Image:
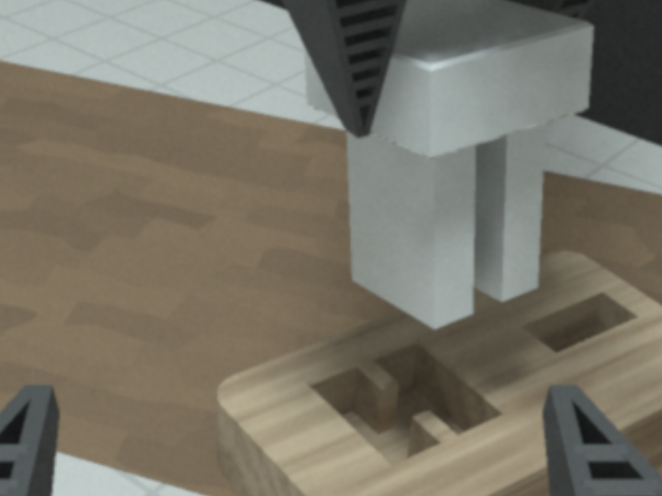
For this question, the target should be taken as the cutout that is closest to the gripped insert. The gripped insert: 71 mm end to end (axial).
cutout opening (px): (405, 397)
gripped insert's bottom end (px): (443, 283)
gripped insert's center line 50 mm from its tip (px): (444, 105)
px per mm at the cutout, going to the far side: 2.3
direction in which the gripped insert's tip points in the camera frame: [0.05, 0.87, 0.49]
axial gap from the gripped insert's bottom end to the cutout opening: 35.6 mm
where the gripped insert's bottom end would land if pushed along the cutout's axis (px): (430, 385)
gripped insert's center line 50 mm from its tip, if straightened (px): (464, 115)

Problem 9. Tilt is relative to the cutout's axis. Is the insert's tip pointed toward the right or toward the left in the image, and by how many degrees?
Toward the right, 6°

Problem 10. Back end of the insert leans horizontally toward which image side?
Left

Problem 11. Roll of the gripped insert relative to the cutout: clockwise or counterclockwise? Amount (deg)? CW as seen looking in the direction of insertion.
0°

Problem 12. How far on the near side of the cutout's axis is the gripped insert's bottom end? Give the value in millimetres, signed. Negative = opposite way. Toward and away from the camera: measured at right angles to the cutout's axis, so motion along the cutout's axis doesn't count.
-6.5

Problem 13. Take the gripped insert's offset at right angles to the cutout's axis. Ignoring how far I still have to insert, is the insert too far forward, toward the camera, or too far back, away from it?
It's too far back.

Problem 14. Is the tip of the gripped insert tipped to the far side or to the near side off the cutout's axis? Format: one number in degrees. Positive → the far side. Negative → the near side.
-7
